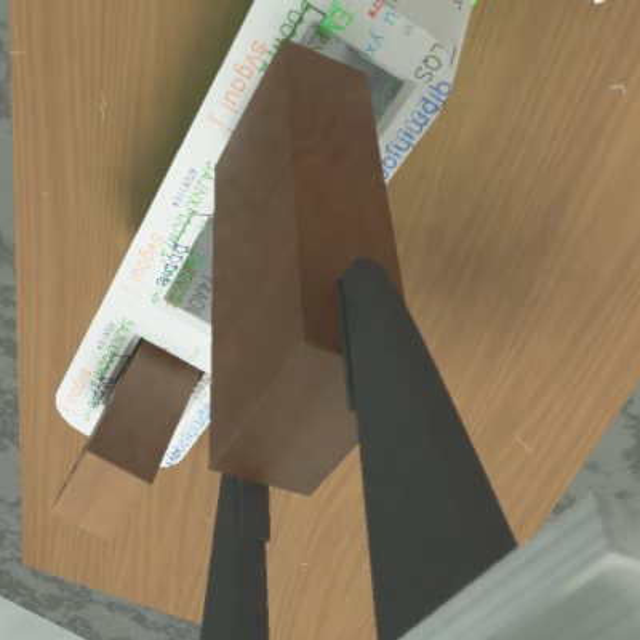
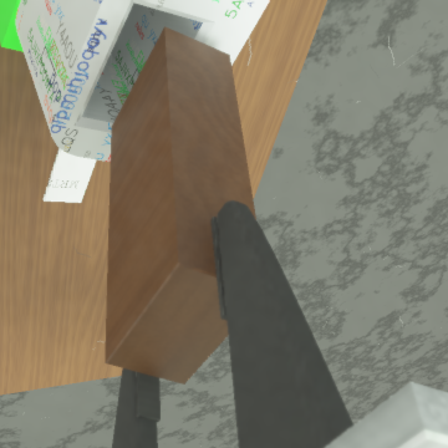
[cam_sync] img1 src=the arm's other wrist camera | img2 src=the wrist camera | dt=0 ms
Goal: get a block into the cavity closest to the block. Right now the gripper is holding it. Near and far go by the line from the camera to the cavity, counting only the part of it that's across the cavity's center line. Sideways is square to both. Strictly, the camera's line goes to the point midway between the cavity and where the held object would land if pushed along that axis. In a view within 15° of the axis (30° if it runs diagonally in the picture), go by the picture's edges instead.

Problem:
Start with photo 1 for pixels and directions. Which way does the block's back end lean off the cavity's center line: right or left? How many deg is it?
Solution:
Right, 16°
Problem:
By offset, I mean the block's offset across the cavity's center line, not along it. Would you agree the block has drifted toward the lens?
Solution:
Yes
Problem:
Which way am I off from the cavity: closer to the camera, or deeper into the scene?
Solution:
Closer to the camera.
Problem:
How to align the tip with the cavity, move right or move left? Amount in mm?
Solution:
Right, 6.5 mm
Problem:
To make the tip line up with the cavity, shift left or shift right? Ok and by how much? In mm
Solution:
Right, 6.5 mm
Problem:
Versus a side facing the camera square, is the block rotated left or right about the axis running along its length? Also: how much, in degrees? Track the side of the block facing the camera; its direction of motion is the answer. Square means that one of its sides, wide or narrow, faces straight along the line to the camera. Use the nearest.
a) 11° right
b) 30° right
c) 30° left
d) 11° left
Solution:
b
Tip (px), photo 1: (287, 120)
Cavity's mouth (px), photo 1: (318, 126)
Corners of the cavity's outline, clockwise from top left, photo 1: (315, 33), (404, 87), (320, 207), (241, 161)
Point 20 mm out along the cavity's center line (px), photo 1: (296, 177)
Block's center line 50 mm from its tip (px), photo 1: (298, 286)
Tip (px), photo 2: (168, 91)
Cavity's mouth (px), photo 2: (142, 75)
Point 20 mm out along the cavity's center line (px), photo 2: (165, 123)
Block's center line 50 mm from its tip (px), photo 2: (175, 220)
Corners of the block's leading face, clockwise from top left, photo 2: (164, 25), (229, 53), (171, 148), (111, 126)
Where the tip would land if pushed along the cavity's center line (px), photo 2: (162, 81)
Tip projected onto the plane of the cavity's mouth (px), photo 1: (292, 109)
